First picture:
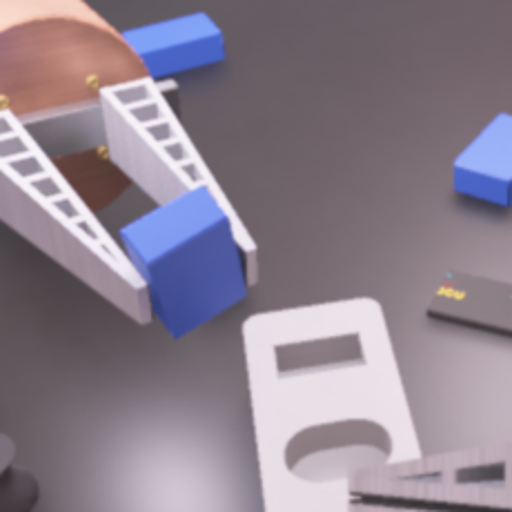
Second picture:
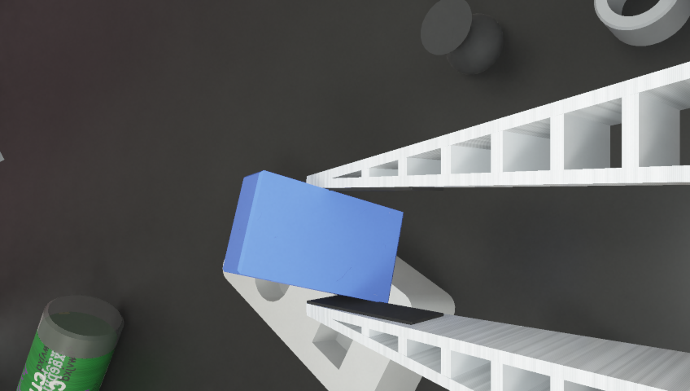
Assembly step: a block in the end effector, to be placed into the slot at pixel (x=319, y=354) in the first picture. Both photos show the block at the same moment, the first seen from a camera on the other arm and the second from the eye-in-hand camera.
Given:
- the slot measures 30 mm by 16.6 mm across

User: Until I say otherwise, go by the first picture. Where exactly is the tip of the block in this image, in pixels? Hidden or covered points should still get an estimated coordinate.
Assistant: [200, 303]

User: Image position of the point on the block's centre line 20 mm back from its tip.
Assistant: [190, 272]

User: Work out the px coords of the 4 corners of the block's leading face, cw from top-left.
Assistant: [155, 310], [222, 269], [243, 296], [177, 338]

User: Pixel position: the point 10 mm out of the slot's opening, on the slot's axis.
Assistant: [316, 333]

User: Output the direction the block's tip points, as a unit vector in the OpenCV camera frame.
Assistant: [-0.06, 0.37, 0.93]

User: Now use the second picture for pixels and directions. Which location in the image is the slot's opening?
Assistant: [340, 321]

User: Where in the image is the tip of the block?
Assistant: [384, 257]

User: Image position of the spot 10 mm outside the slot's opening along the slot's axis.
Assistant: [321, 323]

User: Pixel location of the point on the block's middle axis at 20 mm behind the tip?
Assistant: [328, 243]

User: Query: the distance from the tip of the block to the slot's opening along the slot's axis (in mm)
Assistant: 16.4 mm

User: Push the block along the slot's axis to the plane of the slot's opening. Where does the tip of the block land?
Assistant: [414, 259]

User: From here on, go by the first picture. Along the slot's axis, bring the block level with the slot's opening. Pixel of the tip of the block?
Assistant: [209, 339]

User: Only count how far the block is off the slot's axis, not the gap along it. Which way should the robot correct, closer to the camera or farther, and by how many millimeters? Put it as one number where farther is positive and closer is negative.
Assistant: -18.0 mm

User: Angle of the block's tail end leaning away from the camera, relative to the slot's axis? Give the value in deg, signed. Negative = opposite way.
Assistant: -20.8

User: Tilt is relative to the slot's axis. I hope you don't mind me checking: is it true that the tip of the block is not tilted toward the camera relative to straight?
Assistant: Yes

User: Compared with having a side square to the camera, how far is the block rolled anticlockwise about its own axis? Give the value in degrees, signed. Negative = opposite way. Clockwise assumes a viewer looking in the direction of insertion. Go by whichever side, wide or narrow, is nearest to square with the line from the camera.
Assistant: 18.1

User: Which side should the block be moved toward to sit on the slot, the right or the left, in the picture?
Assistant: right

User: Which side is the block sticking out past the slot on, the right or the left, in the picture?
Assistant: left

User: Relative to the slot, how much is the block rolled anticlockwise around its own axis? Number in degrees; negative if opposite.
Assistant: 26.8

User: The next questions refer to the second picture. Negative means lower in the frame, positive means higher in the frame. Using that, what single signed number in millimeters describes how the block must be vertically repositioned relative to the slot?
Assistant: -21.2 mm

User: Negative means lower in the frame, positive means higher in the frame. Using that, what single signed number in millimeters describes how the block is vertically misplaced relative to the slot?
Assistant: +21.2 mm
